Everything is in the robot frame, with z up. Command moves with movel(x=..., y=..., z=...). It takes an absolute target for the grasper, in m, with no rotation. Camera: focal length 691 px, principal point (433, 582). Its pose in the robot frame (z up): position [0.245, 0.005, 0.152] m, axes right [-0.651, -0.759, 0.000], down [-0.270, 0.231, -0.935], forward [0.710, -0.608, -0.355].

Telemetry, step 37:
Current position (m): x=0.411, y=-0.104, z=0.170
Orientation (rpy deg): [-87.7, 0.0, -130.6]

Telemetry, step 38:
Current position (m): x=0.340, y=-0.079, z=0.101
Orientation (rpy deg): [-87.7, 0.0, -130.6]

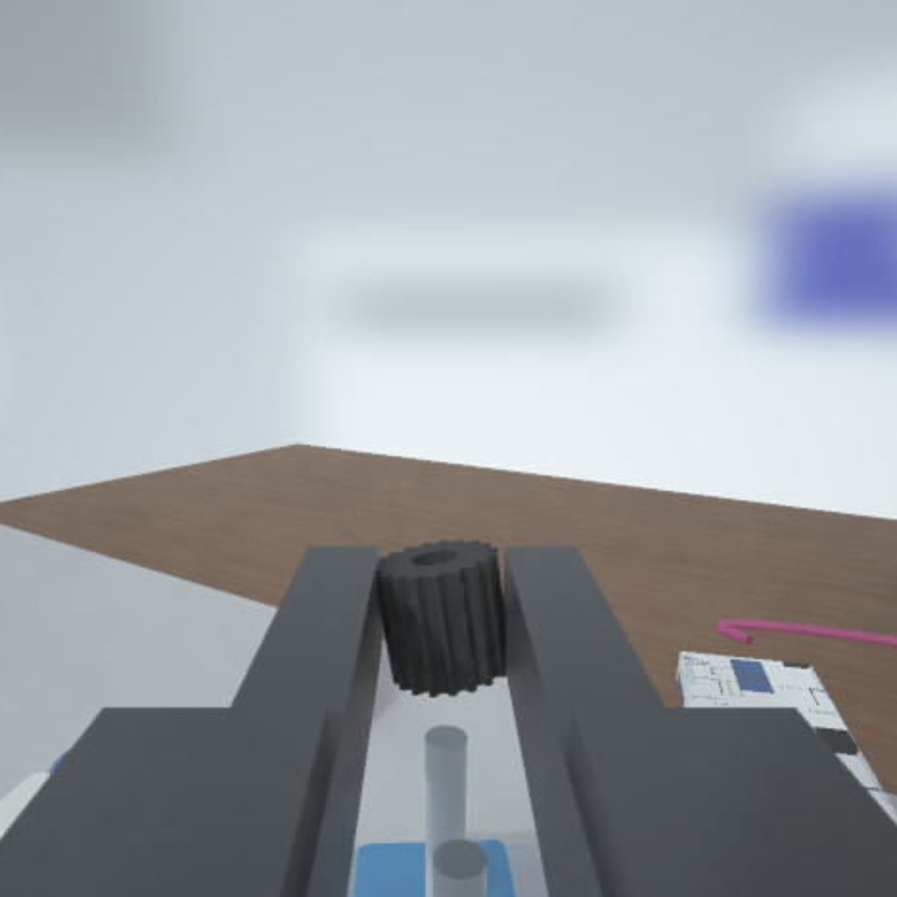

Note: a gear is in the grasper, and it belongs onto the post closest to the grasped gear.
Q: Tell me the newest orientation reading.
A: [-87.7, 0.0, -130.6]
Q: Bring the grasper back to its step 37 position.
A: movel(x=0.411, y=-0.104, z=0.170)
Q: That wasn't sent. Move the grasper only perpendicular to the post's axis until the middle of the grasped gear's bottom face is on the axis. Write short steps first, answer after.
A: Now at x=0.340, y=-0.079, z=0.101
Move by x=0.000, y=0.002, z=0.000
x: 0.340 + 0.000 = 0.340
y: -0.079 + 0.002 = -0.077
z: 0.101 + 0.000 = 0.101
Answer: movel(x=0.340, y=-0.077, z=0.101)
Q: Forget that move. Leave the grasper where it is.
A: movel(x=0.340, y=-0.079, z=0.101)
